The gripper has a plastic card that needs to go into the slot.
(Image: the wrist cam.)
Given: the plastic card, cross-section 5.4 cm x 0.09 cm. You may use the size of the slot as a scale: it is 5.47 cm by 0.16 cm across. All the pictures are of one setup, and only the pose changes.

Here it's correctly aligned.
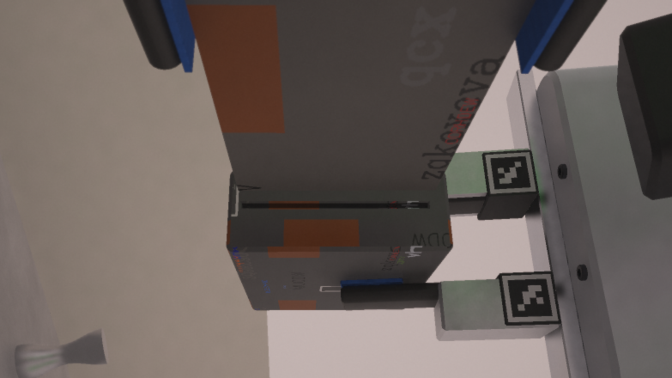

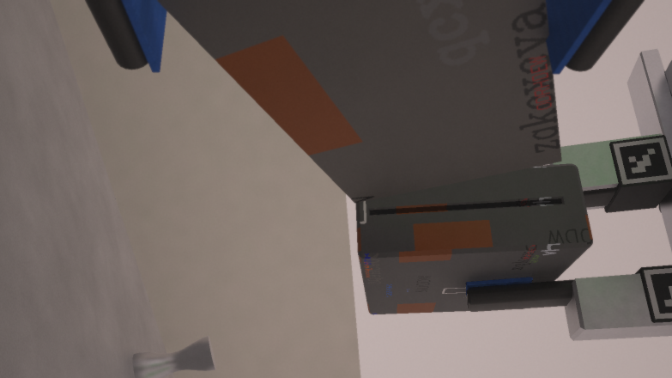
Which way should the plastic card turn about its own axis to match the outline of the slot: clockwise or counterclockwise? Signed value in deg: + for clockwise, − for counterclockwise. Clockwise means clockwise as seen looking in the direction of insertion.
0
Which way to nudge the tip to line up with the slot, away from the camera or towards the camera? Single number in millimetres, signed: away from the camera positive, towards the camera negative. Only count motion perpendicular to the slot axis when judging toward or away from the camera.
1.8
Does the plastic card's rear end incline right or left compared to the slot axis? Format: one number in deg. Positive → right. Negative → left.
-17

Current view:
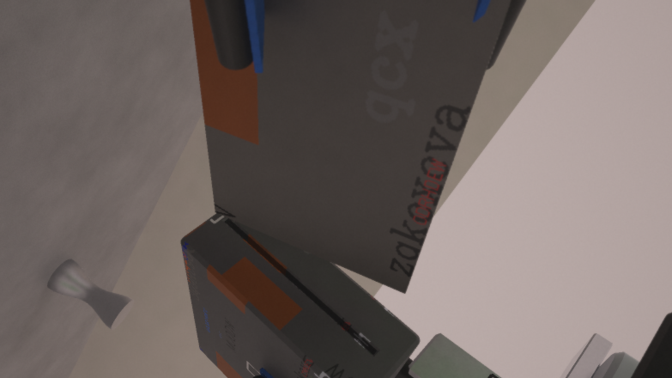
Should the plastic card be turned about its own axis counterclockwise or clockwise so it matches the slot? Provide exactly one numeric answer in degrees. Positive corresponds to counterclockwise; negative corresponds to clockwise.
-16
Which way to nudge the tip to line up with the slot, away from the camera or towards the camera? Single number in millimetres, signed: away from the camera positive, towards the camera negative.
-4.5
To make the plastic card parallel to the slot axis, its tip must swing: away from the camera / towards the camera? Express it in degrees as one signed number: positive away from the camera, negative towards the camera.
5
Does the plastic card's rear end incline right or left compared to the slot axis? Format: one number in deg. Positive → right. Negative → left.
-3

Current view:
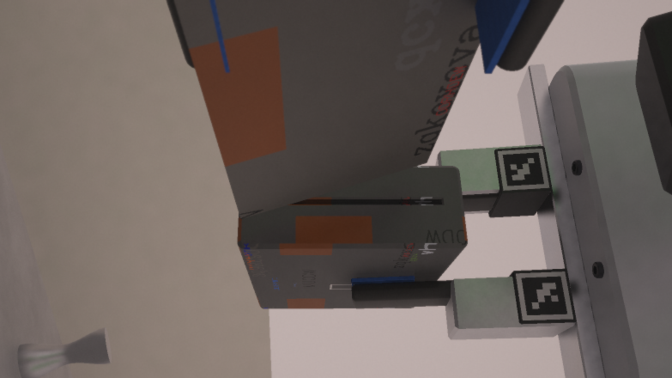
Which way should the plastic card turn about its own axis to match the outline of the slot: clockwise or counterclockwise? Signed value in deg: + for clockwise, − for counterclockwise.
18
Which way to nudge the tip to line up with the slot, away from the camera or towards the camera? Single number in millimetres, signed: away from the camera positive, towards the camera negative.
0.6
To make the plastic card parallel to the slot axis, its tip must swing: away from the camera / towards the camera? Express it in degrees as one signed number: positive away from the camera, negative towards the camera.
0
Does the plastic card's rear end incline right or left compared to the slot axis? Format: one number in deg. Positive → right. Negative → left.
0

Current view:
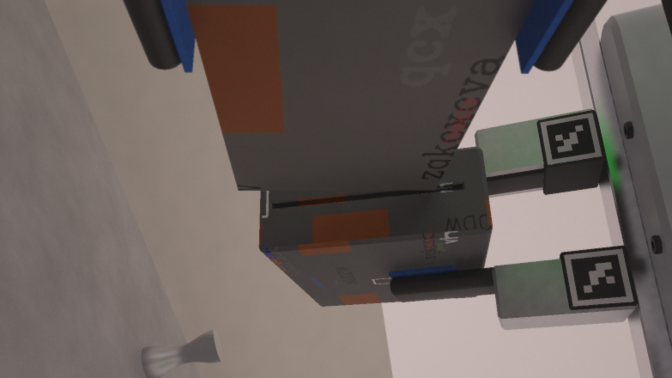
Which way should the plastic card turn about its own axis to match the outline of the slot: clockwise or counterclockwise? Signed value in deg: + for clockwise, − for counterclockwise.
0
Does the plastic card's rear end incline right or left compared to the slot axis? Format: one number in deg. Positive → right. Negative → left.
14

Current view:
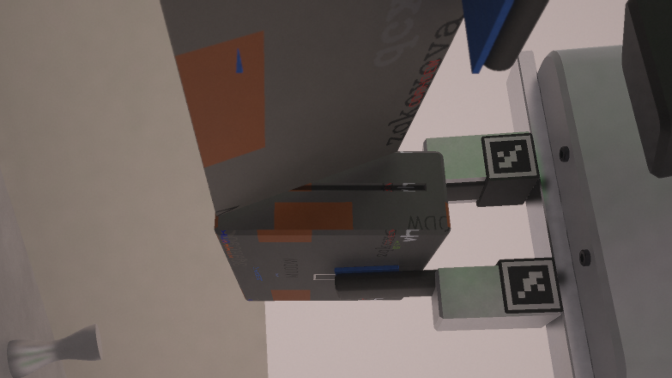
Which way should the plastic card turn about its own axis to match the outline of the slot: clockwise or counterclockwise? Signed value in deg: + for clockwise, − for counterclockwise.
23
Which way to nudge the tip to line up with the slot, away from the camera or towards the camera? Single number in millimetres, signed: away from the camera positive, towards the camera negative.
0.3
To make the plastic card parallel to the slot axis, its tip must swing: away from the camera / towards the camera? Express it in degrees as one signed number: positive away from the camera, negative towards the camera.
-2
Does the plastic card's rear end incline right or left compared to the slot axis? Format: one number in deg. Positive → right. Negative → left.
4

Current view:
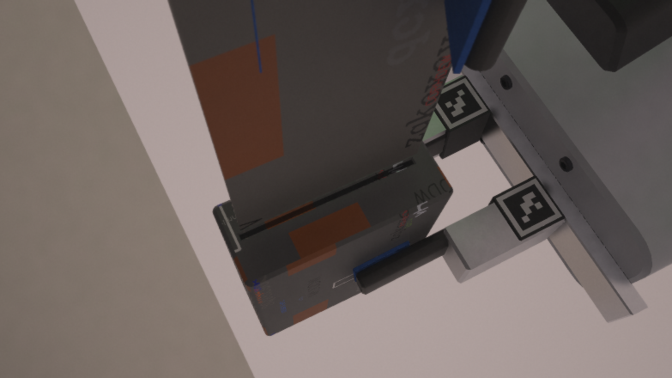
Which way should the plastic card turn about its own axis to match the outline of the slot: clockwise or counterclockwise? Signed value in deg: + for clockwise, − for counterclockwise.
0
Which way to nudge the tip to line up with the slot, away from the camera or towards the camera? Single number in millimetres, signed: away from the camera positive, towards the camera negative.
-0.2
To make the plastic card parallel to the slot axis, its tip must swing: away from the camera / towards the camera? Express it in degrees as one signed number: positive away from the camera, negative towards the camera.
0
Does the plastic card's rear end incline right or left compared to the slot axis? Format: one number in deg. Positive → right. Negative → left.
0

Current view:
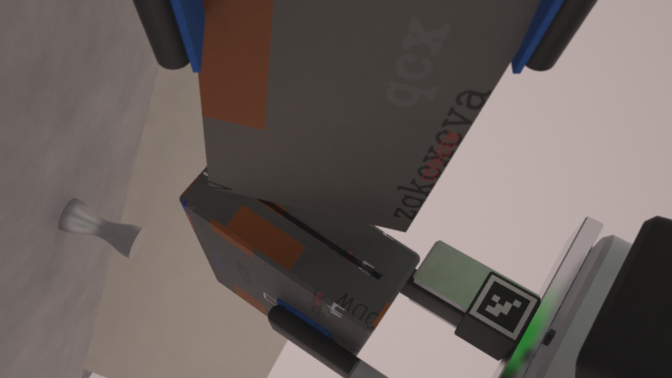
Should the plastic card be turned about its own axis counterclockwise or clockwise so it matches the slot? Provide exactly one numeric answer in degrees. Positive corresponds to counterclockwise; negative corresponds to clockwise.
-24
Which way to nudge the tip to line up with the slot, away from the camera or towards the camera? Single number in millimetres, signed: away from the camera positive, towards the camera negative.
-1.5
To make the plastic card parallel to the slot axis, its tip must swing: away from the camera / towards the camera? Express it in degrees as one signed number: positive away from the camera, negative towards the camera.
5
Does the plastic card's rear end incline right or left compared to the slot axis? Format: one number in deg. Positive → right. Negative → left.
5
